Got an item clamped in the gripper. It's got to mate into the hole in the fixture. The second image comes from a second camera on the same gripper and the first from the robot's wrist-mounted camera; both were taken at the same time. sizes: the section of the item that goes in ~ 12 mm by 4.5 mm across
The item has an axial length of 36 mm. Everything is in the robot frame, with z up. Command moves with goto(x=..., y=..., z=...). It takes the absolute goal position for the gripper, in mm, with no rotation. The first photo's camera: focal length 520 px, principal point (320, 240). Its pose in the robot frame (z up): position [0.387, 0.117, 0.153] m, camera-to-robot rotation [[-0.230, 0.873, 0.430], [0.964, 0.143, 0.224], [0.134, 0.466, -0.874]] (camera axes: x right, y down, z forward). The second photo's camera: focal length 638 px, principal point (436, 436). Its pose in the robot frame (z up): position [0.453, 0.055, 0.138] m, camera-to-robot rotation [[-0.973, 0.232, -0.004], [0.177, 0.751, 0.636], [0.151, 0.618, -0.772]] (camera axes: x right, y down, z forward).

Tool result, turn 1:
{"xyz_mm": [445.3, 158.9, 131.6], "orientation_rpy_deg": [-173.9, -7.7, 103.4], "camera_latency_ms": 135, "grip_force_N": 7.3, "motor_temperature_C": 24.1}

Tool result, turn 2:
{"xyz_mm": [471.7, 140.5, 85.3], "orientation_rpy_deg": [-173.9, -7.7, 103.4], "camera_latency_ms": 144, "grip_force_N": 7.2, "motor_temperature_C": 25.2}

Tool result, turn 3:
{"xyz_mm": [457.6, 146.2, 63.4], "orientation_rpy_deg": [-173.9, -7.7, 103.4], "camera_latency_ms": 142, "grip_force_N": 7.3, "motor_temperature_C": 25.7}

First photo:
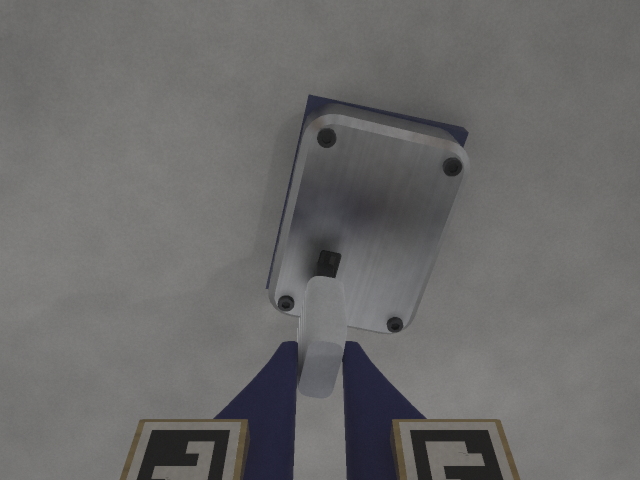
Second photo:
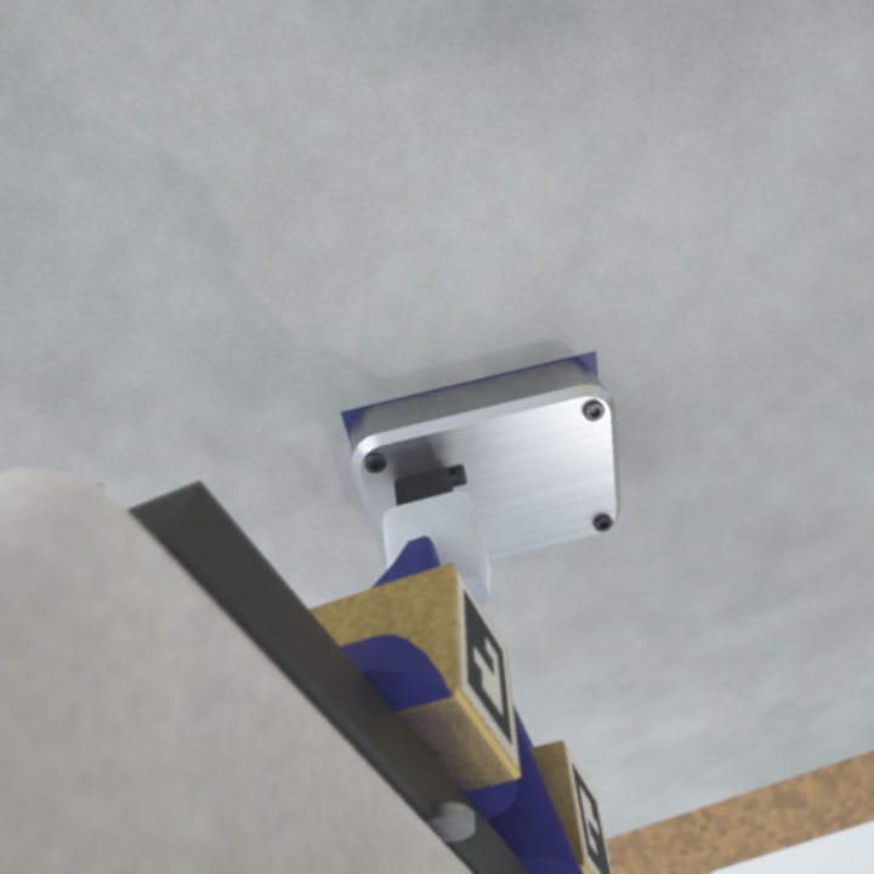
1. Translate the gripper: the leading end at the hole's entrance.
goto(x=454.6, y=147.0, z=63.4)

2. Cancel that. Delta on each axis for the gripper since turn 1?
[12.3, -12.7, -68.2]

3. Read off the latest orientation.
[-173.9, -7.7, 103.4]

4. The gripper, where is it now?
[457.6, 146.2, 63.4]
